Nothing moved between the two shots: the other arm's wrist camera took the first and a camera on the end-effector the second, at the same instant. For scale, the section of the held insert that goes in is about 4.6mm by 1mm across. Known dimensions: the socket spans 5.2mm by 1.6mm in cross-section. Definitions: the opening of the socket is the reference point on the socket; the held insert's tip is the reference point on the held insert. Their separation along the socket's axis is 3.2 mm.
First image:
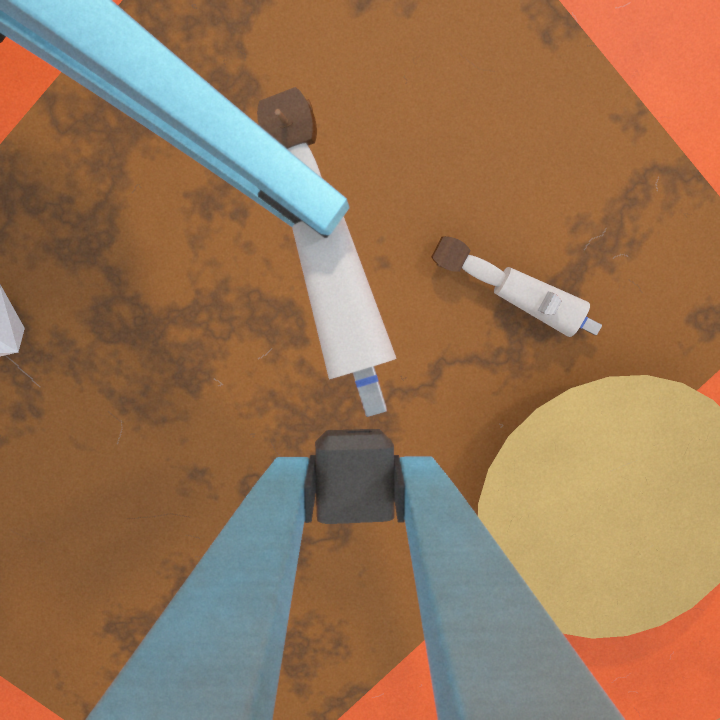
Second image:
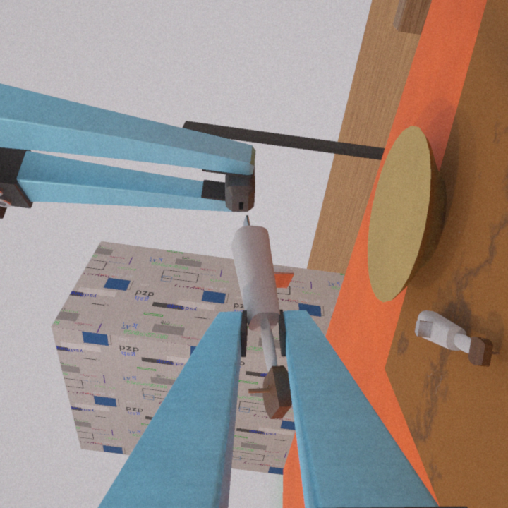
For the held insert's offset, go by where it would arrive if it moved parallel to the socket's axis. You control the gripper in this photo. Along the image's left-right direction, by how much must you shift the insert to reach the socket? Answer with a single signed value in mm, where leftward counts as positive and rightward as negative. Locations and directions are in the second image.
+1.6 mm
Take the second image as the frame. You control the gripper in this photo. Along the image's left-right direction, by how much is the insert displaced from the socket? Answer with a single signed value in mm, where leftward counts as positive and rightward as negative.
-1.6 mm
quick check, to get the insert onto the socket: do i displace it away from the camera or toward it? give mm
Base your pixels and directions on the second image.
toward the camera, 3.8 mm
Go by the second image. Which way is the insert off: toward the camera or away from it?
Away from the camera, 3.8 mm.
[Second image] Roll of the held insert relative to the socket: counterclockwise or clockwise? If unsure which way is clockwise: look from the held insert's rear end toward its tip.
clockwise
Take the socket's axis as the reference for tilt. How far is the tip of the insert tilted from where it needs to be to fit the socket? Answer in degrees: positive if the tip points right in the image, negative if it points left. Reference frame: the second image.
-7°
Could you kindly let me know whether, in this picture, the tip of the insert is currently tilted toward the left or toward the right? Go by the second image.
The tip is tilted toward the left.
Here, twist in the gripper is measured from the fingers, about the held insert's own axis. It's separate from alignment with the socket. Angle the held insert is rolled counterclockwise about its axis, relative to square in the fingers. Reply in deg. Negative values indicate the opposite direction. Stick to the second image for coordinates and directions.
-16
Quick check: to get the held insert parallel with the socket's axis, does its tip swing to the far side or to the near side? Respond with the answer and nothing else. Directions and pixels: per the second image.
near side
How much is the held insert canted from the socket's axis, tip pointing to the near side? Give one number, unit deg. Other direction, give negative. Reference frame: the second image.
-16
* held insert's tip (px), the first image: (376, 413)
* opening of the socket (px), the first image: (359, 431)
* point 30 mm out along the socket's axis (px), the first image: (357, 279)
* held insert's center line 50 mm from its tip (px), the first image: (303, 176)
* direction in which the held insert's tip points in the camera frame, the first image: [0.29, 0.96, 0.00]
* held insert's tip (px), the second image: (245, 219)
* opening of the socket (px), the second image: (241, 205)
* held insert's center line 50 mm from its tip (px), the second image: (269, 352)
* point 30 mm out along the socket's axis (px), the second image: (241, 290)
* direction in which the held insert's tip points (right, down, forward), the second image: [-0.14, -0.76, 0.63]
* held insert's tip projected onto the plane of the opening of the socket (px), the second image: (245, 211)
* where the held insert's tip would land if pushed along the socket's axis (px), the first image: (376, 429)
